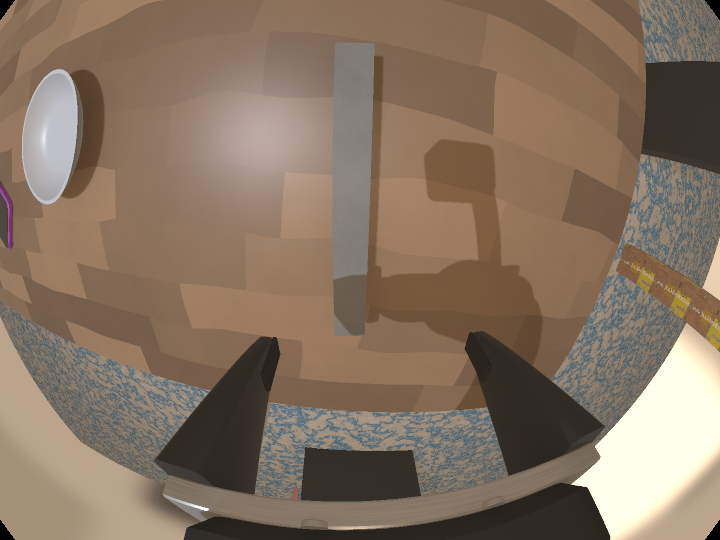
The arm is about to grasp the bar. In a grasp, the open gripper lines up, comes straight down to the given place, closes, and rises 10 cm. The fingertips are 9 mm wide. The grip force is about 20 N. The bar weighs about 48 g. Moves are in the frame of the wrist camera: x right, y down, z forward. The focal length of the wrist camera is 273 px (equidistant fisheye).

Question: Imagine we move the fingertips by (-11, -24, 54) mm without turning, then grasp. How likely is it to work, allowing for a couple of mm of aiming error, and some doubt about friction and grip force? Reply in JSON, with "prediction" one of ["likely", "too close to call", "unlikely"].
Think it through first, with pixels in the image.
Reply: Open fingertips: (287, 278) and (415, 277)
Their height above the table: 14 mm
Way in: clear.
The fingers overlap it by 4 mm from their tips.
Width at the pads: 17 mm
Once gripped, the pads press on it head-on.
Weight: about 48 g
Center of mass: (350, 199), 44 mm horizontally from the middle of where it's gripped
The pads can hold that.
Answer: {"prediction": "likely"}

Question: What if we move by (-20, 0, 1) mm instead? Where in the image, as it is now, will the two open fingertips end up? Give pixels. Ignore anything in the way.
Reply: (232, 341) and (417, 342)

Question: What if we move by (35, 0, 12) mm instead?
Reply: (370, 339) and (521, 328)

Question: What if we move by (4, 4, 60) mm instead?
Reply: (315, 325) and (435, 322)

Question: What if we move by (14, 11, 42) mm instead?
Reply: (328, 345) and (460, 339)
